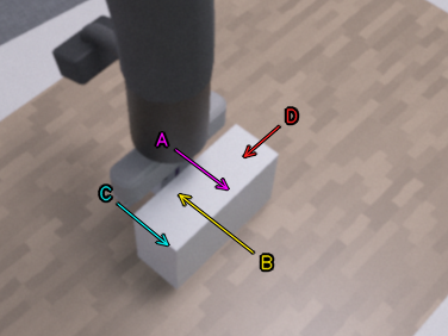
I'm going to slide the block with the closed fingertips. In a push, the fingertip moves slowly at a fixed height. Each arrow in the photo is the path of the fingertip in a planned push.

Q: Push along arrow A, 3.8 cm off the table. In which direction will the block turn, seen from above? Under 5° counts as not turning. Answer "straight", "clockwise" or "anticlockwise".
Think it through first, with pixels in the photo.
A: The push goes from (175, 149) to (227, 188).
In the photo, it goes mostly right.
The center of mass is at (207, 206).
The push's line passes above the center of mass.
Pushing right, above the center of mass, turns it clockwise.
Answer: clockwise
